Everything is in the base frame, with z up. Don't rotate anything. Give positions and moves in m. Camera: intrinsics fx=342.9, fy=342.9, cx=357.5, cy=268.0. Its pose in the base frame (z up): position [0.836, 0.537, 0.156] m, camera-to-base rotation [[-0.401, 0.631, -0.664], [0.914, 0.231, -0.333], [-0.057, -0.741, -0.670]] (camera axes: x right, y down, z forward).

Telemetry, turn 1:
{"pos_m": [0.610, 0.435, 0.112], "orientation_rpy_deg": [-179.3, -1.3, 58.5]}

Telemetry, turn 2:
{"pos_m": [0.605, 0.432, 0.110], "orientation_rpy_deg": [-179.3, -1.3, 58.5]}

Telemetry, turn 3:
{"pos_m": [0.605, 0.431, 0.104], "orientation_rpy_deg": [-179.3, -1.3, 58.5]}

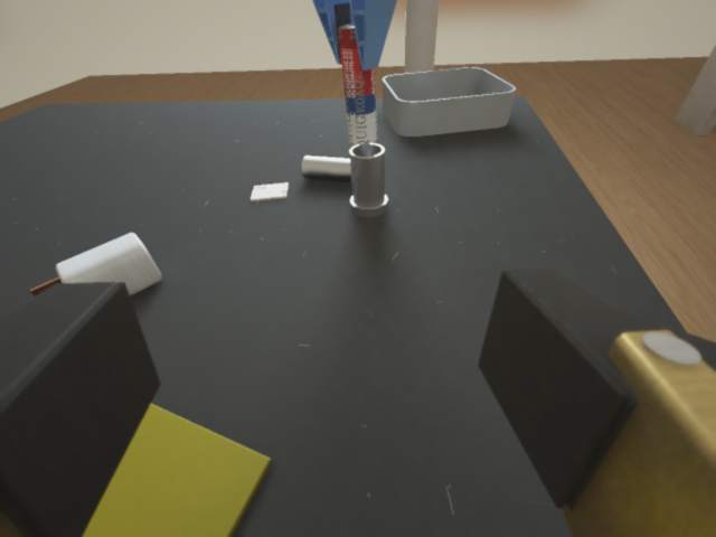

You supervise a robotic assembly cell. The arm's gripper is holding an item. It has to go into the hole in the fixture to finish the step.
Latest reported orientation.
[-179.3, -1.3, 58.5]
